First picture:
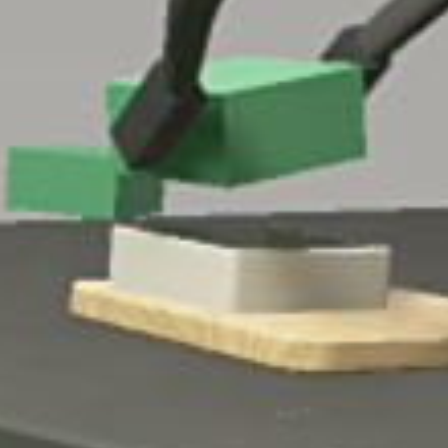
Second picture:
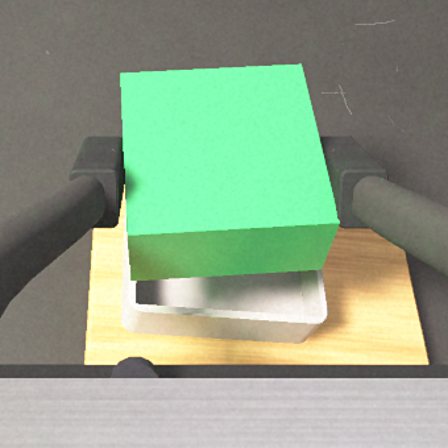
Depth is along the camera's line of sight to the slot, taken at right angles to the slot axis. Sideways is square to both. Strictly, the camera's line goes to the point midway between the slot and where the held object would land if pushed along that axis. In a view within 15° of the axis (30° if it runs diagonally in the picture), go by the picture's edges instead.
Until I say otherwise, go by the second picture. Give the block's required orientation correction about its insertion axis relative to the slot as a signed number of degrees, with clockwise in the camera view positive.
4°
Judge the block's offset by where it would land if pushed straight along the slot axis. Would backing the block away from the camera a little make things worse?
No
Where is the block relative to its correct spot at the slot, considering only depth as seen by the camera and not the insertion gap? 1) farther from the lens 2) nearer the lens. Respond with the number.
2
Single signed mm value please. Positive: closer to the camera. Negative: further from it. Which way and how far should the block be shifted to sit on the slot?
-4.4
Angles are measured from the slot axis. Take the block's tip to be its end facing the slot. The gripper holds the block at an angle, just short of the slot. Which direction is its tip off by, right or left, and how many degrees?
Right, 9 degrees
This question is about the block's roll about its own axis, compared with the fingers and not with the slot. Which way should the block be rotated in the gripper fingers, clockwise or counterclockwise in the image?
Clockwise
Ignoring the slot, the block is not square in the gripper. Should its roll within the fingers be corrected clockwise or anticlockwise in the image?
Clockwise
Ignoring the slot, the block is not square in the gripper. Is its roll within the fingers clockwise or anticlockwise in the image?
Anticlockwise
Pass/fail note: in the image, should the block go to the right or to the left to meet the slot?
To the right
